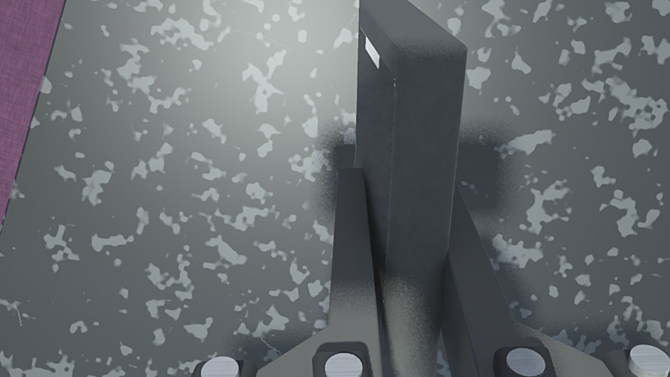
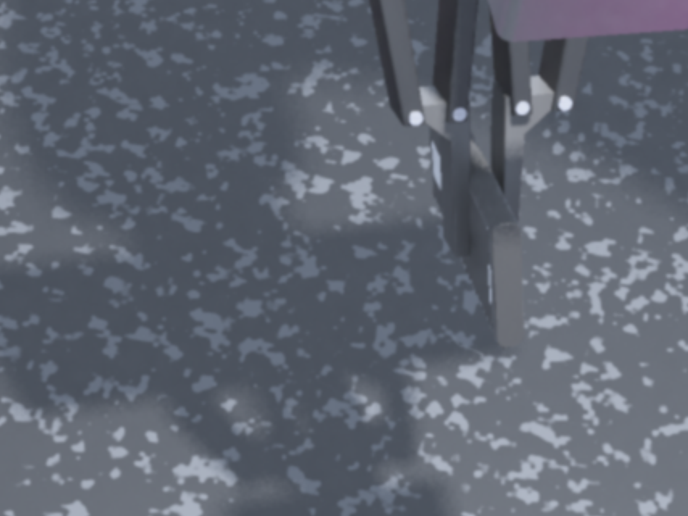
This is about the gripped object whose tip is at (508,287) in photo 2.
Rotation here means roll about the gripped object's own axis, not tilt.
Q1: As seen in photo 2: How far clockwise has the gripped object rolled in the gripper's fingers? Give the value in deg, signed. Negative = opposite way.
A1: -5
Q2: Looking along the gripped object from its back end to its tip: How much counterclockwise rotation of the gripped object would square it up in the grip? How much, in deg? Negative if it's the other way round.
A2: 5
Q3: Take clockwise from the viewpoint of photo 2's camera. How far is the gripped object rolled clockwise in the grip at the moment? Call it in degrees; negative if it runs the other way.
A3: -5
